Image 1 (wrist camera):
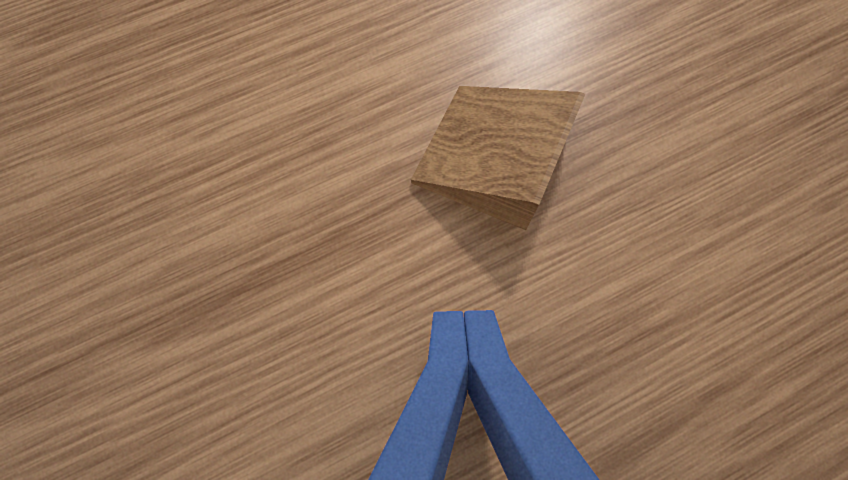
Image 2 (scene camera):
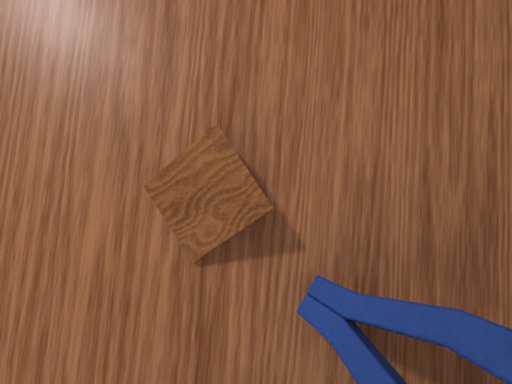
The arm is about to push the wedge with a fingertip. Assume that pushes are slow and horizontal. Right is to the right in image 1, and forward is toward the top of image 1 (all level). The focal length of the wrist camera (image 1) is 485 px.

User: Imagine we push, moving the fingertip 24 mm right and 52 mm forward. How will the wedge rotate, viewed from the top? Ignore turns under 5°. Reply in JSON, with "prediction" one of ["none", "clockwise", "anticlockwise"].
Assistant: {"prediction": "anticlockwise"}

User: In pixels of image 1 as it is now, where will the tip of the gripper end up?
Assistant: [527, 185]

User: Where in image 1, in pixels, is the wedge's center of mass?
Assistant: [508, 151]

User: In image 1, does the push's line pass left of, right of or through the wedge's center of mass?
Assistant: Right of it
